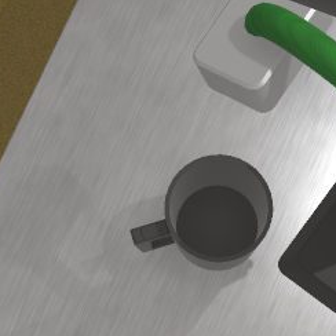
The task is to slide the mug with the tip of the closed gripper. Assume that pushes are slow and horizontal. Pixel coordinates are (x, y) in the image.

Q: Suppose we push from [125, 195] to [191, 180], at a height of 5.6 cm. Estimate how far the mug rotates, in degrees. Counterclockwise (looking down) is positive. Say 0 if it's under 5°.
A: -27
